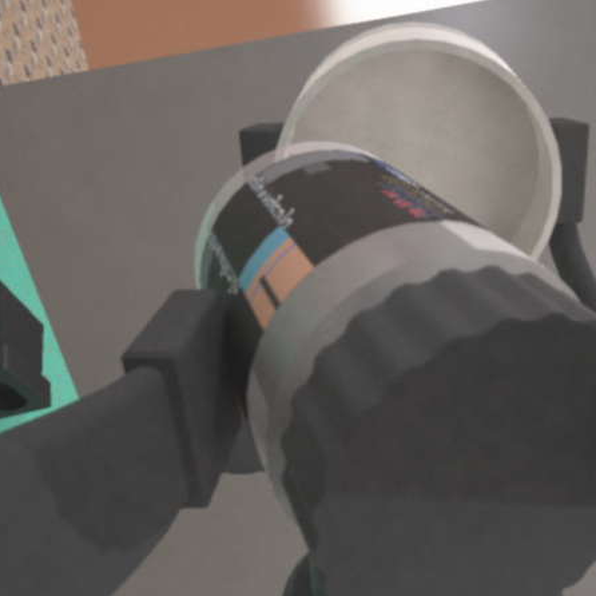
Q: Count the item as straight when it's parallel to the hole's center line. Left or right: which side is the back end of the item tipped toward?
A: Right
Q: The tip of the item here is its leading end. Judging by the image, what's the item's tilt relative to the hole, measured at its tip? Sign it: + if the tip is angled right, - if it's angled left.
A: -20.3°
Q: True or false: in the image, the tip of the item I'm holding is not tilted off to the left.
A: False
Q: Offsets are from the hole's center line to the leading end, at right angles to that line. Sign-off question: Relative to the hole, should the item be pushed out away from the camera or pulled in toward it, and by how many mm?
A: In toward the camera, 9.1 mm
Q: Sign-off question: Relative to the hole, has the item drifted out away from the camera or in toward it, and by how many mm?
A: Out away from the camera, 9.1 mm
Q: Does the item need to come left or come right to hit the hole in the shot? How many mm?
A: Right, 17.7 mm
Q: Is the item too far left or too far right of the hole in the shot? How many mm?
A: Left, 17.7 mm
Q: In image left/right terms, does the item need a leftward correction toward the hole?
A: No
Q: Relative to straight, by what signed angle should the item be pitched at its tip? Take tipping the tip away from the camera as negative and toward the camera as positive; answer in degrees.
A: +3.9°
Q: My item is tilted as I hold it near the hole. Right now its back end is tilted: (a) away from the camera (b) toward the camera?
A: b
